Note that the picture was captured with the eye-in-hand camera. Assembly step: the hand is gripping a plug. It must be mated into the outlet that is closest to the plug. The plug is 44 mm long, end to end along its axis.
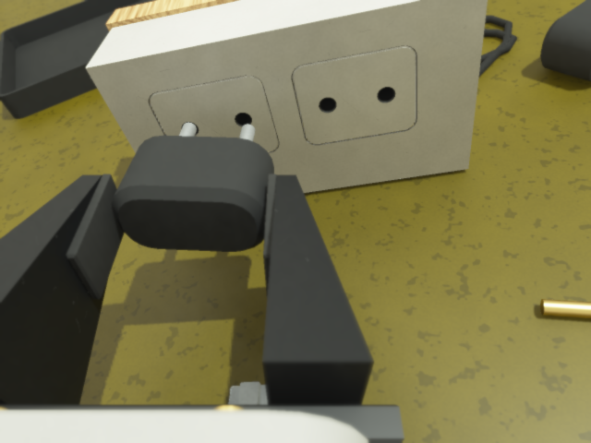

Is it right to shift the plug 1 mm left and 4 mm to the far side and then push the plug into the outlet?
Not yet. Tilt the plug's rear end 3° right, pivoting on its tip. Twist it 11° counterclockwise, as seen from its rear end. Then make that move, and push it straight in.
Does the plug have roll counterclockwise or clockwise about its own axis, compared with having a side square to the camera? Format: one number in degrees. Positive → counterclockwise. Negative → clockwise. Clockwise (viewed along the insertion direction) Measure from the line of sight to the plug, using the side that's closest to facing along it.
+21
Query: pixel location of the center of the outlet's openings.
(216, 124)
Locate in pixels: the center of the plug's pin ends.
(219, 128)
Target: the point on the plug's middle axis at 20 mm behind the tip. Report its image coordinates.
(207, 167)
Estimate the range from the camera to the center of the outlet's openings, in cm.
15.5 cm
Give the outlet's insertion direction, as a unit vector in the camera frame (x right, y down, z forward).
[0.00, -0.73, 0.68]
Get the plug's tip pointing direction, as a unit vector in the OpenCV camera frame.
[0.05, -0.71, 0.70]
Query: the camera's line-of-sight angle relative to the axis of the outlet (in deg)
36
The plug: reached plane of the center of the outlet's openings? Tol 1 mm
No
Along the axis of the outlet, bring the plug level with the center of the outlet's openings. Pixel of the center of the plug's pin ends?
(222, 115)
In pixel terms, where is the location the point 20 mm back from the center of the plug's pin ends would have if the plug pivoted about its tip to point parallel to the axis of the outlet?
(211, 168)
